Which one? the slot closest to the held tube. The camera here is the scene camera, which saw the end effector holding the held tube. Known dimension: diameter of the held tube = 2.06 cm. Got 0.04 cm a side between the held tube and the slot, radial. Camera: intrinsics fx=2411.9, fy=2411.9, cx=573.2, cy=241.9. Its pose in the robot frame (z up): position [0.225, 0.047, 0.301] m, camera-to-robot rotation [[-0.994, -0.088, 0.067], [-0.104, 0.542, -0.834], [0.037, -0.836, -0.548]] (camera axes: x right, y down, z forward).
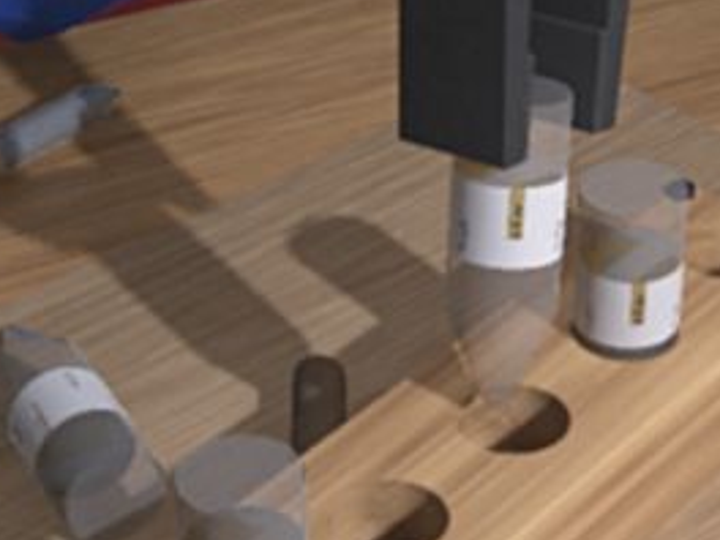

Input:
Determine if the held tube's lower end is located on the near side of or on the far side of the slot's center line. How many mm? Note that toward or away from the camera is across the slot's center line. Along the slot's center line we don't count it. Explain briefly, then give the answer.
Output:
Lower end at x=494, y=398, slot at x=513, y=418
Gap along the axis ≈ 4.5 mm
Pushed straight in, it lands at x=494, y=418
Its miss has a component of 0.1 px to the far side
Scale that way ≈ 3.29 px/mm
Offset = 0.1 / 3.29 = 0.0 mm
Answer: 0.0 mm

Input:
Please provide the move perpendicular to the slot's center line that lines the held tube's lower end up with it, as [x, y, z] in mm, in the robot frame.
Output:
[-3.6, -0.4, 0.0]

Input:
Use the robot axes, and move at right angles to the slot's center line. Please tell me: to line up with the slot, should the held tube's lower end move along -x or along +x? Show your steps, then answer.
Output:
Move right ≈ 3.6 mm, along [-0.99, -0.11, 0.00]
Move to the far side ≈ 0.0 mm, along [0.11, -0.99, 0.00]
x: 3.6 × -0.99 + 0.0 × 0.11 = -3.6 mm
Answer: -x

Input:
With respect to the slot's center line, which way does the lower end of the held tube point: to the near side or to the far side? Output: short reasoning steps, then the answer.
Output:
Lower end at x=494, y=398
30 mm back along its center line: x=504, y=246
If it were straight, that would be at x=497, y=263
The difference has a component of 20.8 px to the far side
At about 3.09 px/mm, that's 20.8 / 3.09 = 6.7 mm
Its upper end leans asin(6.7 / 30) = 13° that way, so its lower end points to the near side
Answer: Near side

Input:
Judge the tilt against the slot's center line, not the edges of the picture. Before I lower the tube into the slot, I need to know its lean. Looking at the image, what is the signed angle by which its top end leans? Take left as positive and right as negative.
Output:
-2°

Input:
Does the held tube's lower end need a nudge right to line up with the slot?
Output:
Yes

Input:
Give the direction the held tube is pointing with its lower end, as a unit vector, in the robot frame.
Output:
[0.01, 0.23, -0.97]

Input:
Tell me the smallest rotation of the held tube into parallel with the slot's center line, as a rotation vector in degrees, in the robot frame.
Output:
[-13, 1, 0]

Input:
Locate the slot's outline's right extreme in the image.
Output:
x=571, y=420

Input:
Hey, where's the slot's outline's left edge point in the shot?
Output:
x=455, y=417

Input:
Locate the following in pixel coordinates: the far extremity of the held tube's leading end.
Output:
x=494, y=393

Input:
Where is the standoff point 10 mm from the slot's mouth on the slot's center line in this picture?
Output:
x=514, y=375

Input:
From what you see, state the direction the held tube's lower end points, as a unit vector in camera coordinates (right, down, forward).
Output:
[-0.07, 0.94, 0.34]

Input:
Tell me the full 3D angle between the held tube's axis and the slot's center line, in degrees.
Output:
13
